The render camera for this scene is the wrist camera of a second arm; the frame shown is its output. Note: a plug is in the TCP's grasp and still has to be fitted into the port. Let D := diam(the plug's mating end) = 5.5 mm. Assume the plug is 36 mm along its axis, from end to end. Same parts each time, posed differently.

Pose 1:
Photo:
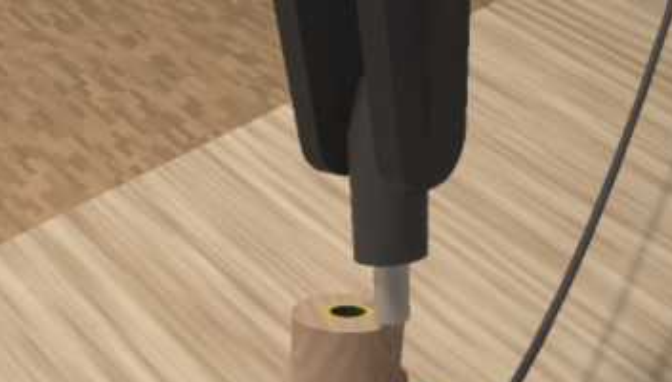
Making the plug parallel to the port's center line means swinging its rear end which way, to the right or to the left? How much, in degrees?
right, 6°

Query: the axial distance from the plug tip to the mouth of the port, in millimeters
1 mm

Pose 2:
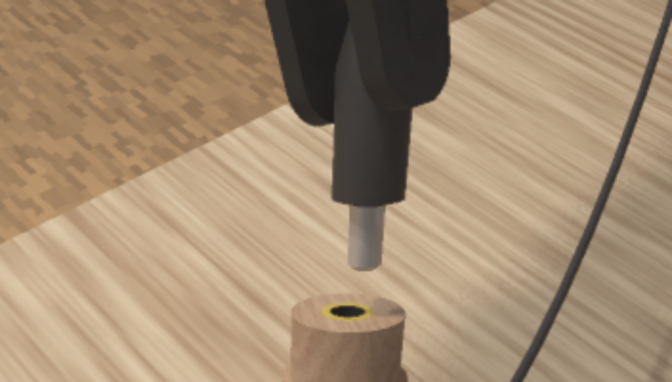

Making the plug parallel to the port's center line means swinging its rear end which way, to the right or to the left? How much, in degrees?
0°

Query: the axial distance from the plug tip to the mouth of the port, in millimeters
9 mm

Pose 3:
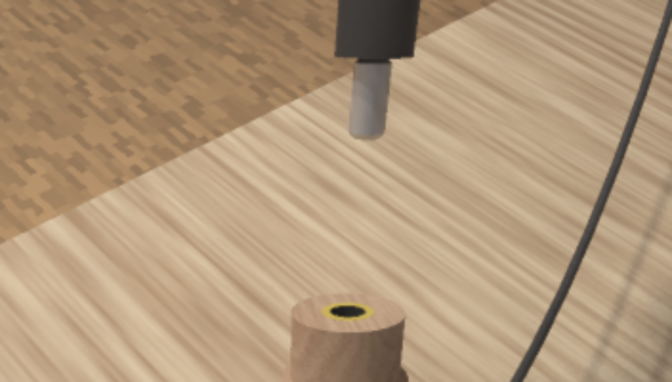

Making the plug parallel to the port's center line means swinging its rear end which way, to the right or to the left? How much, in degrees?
left, 3°

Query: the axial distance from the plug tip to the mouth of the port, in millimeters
28 mm

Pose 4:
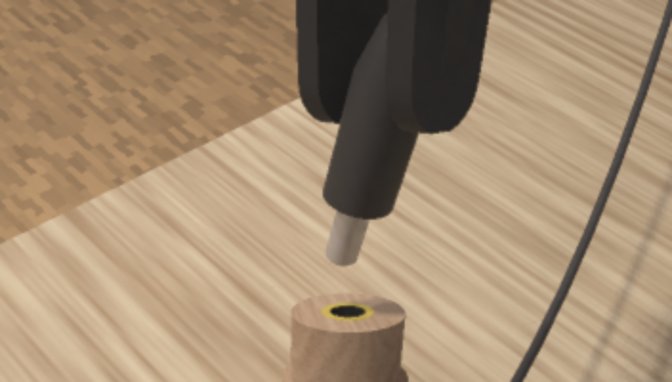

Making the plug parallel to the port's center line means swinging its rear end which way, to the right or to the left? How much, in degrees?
left, 13°

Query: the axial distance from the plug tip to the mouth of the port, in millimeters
9 mm

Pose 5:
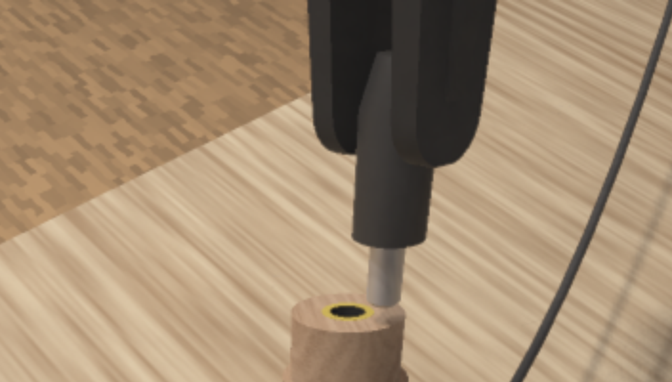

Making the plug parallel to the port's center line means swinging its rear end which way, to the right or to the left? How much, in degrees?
left, 1°

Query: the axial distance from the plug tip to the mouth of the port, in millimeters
3 mm

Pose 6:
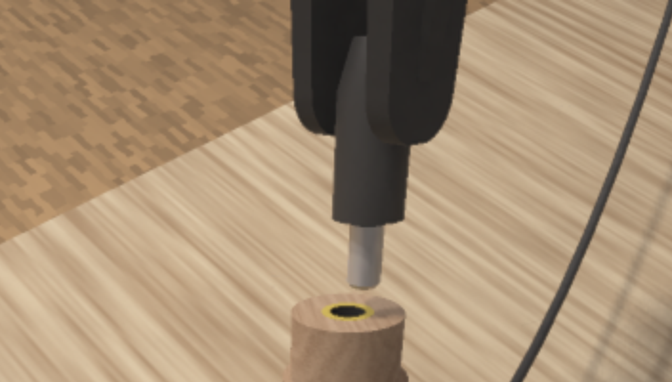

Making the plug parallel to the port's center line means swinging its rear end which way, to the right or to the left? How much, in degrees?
0°

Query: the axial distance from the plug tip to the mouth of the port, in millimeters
5 mm

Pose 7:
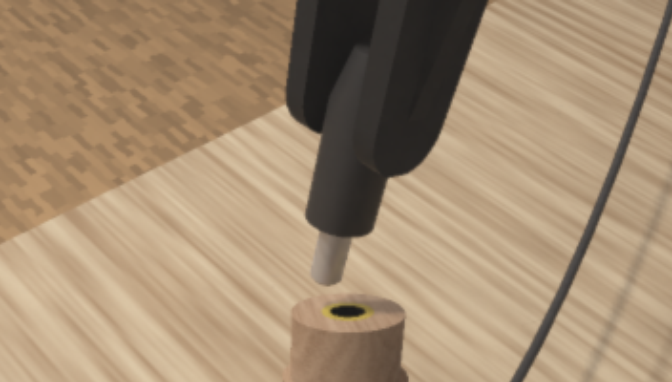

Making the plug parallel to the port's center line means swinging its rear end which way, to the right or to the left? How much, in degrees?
left, 11°

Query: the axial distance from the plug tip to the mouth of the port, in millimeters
5 mm
